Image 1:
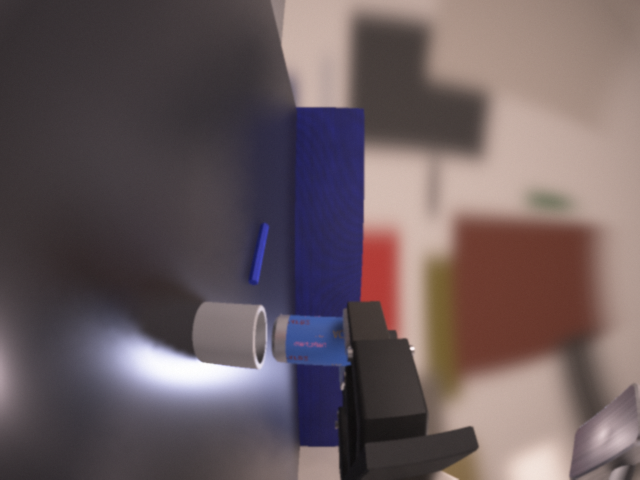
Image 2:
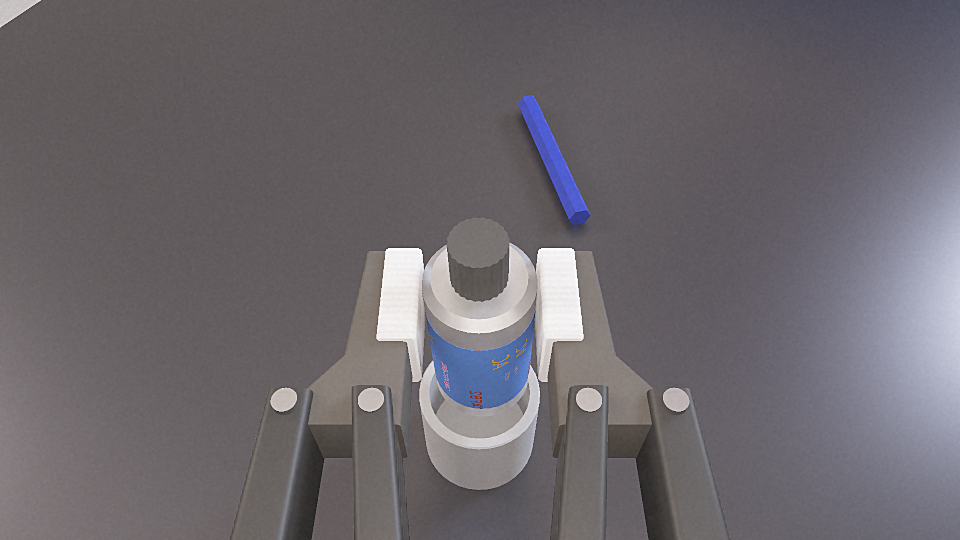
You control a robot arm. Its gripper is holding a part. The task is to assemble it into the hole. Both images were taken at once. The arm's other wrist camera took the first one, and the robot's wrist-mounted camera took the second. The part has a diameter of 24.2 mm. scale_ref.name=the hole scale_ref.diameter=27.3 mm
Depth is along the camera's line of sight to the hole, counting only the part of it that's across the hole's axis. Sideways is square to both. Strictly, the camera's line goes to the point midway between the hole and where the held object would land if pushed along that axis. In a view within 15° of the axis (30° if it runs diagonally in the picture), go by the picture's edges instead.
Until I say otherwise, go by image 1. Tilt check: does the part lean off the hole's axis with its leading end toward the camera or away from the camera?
away

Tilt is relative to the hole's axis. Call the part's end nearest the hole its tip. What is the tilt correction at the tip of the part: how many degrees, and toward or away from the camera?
2.9° toward the camera

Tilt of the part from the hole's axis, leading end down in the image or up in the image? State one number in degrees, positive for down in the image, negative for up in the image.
-2.1

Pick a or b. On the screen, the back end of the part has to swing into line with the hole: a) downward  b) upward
b

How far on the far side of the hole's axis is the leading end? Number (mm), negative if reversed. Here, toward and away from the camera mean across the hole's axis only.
1.1
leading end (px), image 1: [275, 338]
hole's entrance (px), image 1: [261, 337]
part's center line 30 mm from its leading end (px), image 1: [336, 341]
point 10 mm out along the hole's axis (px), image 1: [280, 338]
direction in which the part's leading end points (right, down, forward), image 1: [-1.00, -0.03, 0.05]
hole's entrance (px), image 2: [479, 391]
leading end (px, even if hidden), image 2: [482, 375]
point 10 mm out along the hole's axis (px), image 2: [479, 373]
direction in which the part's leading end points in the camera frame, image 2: [0.02, 0.56, 0.83]
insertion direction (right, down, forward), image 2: [0.00, 0.61, 0.79]
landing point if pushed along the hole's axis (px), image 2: [482, 388]
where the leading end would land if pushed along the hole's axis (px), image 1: [261, 337]
